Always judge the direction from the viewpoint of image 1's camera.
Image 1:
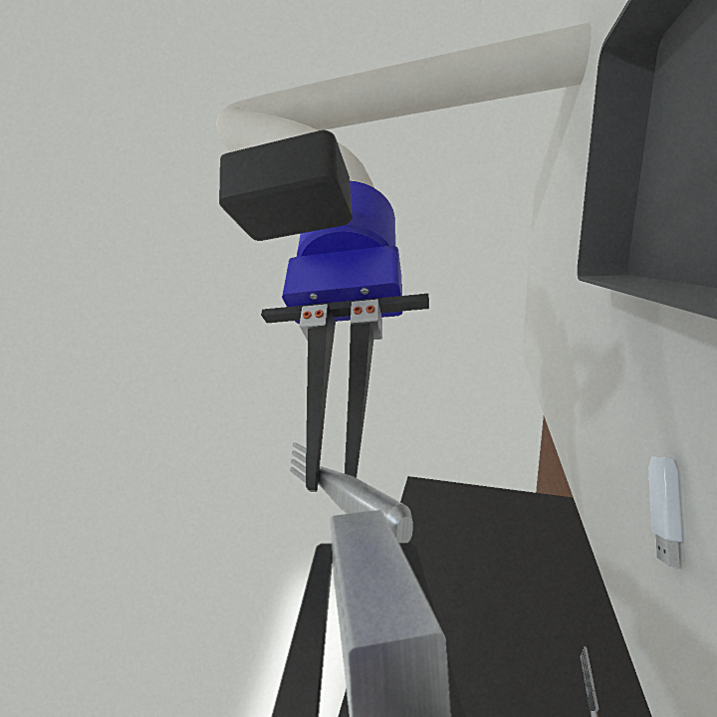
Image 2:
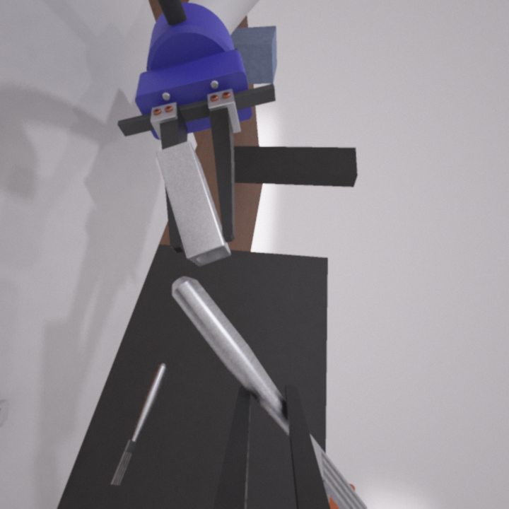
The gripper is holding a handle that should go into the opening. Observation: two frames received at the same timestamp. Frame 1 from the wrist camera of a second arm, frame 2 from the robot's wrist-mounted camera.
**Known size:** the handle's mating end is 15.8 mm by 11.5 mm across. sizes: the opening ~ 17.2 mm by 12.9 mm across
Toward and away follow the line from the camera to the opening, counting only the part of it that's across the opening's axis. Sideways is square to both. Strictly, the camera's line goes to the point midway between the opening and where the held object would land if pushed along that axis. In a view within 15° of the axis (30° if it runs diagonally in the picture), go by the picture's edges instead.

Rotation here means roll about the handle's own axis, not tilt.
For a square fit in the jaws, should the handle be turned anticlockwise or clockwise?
Anticlockwise

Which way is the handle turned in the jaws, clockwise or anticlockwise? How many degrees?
Clockwise, 11°
